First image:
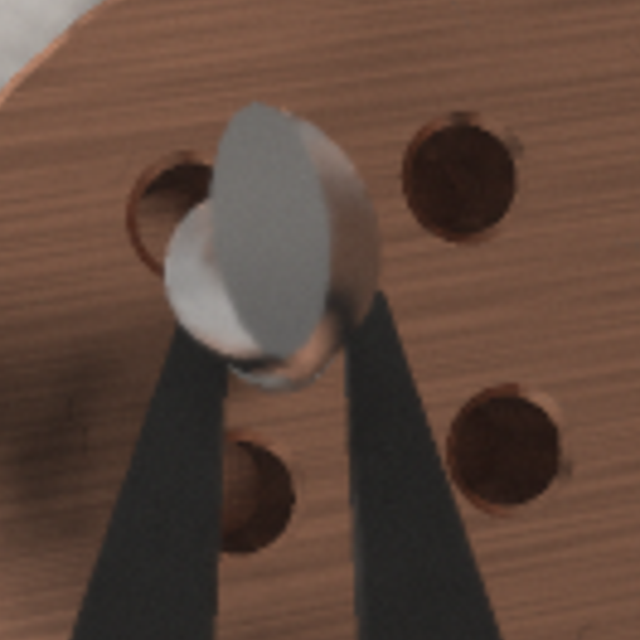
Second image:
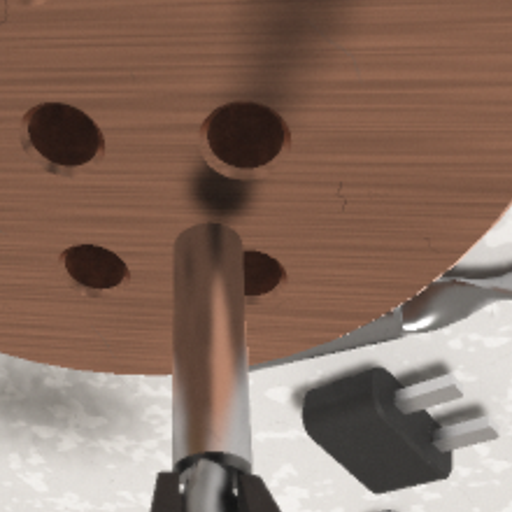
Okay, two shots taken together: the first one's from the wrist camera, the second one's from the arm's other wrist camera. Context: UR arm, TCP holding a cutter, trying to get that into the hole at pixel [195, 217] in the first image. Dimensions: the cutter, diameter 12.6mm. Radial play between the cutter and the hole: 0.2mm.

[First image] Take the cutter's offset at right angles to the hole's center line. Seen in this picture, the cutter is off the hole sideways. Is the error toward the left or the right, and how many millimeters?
Toward the right, 8.7 mm

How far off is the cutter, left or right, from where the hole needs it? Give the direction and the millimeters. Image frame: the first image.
8.7 mm right

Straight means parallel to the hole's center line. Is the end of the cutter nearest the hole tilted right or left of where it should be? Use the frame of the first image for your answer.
right

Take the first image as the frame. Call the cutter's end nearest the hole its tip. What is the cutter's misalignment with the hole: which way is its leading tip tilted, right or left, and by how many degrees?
Right, 9.4 degrees

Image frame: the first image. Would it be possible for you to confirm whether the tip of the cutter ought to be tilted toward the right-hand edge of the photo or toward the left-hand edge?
It ought to be tilted toward the left-hand edge.

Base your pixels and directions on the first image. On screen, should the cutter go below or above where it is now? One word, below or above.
above

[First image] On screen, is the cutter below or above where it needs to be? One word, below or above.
below

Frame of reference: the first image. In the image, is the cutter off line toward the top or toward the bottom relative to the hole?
Toward the bottom
